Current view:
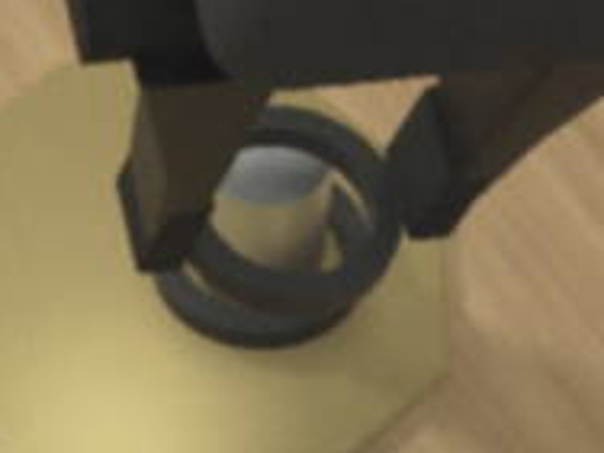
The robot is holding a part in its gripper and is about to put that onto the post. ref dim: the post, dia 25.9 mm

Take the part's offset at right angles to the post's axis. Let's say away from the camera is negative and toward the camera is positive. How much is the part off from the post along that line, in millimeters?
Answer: +19.1 mm
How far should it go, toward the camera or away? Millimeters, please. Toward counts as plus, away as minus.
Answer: -19.1 mm
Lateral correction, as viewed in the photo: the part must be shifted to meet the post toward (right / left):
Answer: Left
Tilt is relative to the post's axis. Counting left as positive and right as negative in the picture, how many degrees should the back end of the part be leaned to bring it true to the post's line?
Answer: 10°
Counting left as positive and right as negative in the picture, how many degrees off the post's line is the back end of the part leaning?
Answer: -10°
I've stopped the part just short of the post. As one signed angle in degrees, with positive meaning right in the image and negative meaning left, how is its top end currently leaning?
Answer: 10°
